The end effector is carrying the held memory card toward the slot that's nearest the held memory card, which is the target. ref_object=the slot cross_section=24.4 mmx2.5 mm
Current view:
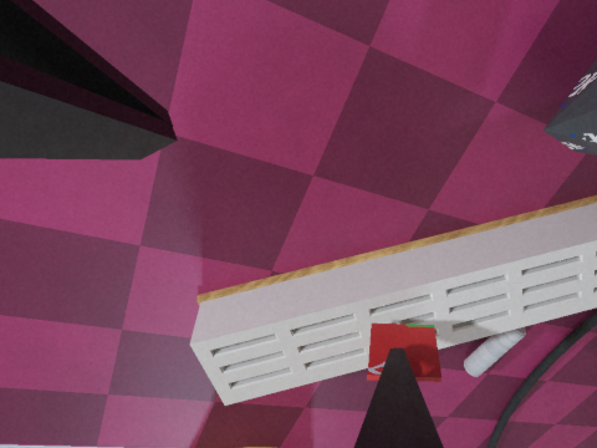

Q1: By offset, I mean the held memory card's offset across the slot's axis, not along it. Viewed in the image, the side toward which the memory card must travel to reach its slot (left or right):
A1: Right

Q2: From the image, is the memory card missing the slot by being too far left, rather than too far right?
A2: Yes

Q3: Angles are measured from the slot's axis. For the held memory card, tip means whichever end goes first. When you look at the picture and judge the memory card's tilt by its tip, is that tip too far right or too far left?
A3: The tip is too far right.

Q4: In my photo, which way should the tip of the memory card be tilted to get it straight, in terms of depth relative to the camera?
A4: Toward the camera

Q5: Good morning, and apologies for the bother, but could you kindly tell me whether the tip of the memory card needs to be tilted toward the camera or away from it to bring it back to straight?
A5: Toward

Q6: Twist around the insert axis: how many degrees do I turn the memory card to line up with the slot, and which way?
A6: 14°, counterclockwise

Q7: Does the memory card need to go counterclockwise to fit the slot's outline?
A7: Yes

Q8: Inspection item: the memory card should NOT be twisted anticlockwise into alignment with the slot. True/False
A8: False

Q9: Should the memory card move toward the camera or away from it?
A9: toward

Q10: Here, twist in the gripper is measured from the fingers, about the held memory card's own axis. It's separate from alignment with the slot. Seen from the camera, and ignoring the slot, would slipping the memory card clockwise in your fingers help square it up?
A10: No

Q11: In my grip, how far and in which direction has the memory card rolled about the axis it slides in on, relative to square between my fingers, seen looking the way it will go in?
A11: 3° clockwise
